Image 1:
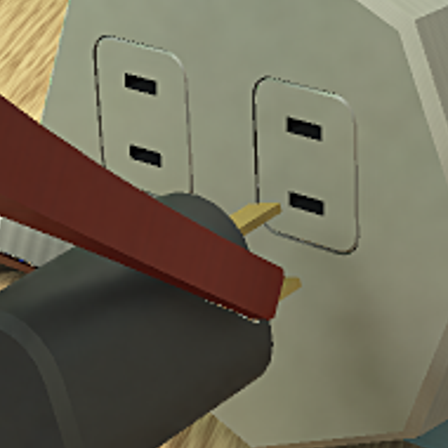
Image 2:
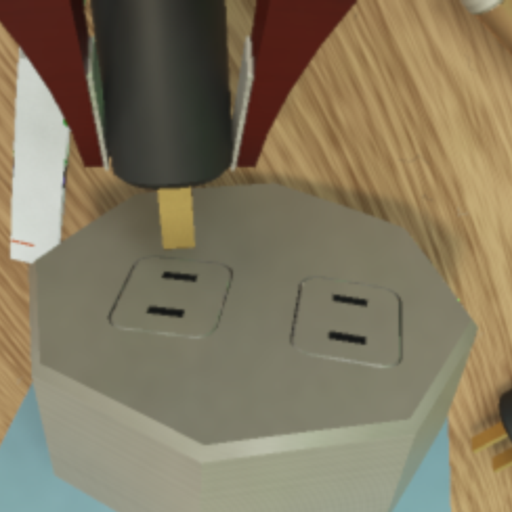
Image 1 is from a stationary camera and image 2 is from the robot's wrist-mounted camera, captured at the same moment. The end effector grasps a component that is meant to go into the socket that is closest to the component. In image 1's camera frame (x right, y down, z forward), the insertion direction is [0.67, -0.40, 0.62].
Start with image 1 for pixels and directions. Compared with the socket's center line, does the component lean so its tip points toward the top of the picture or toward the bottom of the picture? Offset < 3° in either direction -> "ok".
Up

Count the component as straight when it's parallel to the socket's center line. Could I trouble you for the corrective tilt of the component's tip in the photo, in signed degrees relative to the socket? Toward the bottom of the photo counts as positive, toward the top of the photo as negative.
+5°

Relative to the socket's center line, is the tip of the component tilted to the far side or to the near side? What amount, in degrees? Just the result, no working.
Far side, 2°

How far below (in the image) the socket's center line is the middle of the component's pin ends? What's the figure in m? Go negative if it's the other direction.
0.009

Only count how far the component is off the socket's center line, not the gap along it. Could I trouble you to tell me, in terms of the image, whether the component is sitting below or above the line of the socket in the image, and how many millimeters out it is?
Below, 9 mm

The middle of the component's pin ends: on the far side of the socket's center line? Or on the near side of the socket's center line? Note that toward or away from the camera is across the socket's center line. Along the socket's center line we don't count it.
Far side

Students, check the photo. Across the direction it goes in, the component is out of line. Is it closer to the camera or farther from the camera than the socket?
Farther

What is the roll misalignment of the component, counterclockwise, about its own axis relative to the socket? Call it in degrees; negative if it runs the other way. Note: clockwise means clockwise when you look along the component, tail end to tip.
13

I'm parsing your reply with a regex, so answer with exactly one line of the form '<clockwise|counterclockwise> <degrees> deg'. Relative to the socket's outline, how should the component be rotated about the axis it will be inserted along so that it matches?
clockwise 13 deg
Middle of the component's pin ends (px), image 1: (277, 244)
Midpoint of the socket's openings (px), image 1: (305, 166)
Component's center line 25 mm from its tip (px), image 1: (178, 307)
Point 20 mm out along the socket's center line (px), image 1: (221, 206)
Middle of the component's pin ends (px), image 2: (179, 233)
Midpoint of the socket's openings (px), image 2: (172, 293)
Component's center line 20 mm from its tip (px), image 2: (171, 145)
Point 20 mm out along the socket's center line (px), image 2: (170, 209)
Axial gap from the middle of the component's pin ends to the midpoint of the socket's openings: 0.008 m
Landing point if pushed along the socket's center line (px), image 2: (179, 266)
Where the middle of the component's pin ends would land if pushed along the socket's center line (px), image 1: (311, 227)

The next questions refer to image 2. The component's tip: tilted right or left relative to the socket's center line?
Right

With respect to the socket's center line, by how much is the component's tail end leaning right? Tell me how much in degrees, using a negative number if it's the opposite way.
-3

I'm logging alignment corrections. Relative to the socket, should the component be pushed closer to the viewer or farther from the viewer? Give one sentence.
It should be pushed closer to the viewer.

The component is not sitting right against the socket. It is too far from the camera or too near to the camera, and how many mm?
Too far from the camera, by 10 mm.
